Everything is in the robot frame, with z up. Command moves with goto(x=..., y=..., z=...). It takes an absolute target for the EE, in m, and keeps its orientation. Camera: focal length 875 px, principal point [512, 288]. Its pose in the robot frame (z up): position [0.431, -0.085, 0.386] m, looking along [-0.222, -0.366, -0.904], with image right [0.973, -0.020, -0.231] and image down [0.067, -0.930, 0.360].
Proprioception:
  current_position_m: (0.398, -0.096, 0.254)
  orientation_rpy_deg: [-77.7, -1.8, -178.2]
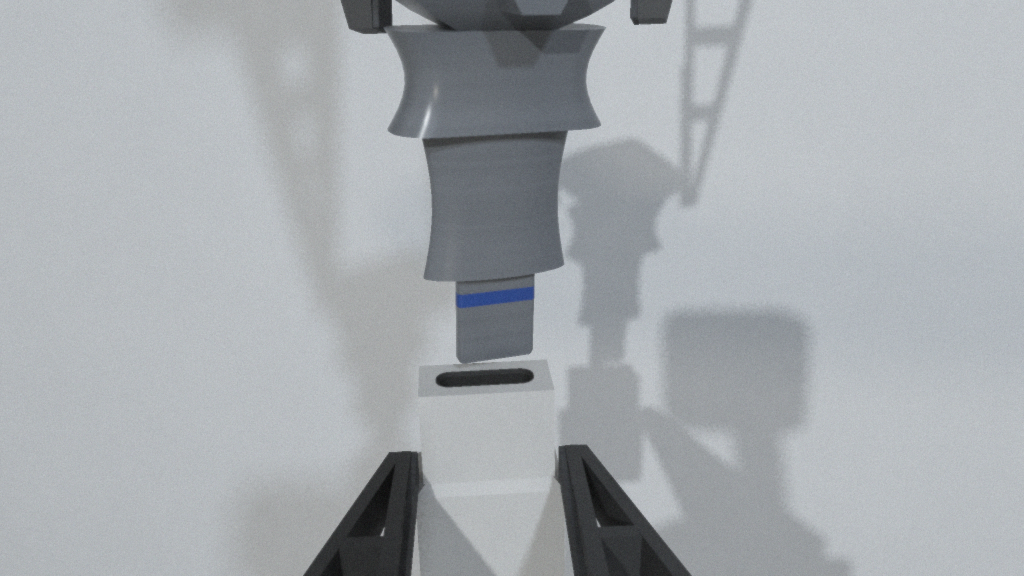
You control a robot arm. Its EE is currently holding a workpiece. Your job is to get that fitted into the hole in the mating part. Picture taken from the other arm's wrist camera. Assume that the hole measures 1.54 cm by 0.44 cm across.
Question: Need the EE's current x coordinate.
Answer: 0.398 m
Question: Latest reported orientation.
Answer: [-77.7, -1.8, -178.2]
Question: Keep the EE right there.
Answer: goto(x=0.398, y=-0.096, z=0.254)
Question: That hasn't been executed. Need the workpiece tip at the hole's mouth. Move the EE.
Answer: goto(x=0.397, y=-0.098, z=0.257)
